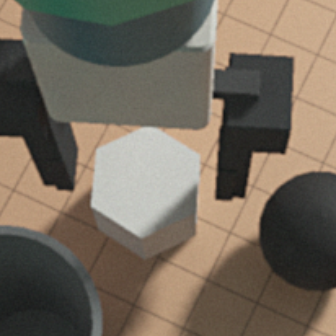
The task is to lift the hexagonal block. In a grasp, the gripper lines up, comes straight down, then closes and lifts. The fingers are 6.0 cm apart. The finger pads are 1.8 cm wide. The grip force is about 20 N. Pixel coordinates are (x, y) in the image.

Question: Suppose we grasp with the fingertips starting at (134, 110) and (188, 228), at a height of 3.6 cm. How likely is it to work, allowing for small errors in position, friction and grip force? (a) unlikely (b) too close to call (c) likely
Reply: b
